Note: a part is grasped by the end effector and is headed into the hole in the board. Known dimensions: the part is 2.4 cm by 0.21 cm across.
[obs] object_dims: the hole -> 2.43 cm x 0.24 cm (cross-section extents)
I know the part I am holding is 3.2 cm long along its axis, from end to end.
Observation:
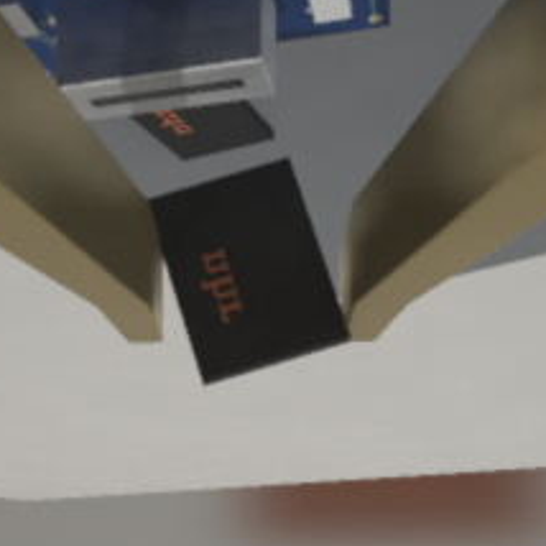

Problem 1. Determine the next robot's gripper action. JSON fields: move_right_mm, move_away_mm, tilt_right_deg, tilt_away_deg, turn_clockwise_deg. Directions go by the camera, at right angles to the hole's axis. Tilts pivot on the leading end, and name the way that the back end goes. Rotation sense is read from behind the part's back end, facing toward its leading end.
{"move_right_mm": -7.8, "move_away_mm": -7.3, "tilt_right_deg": -16, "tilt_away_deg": 10, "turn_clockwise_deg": -13}

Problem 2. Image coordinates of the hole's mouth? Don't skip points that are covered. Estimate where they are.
(166, 93)

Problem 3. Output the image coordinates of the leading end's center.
(217, 181)

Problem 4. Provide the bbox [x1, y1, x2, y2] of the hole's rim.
[88, 78, 246, 107]

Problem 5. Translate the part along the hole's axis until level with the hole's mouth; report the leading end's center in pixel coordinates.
(217, 119)
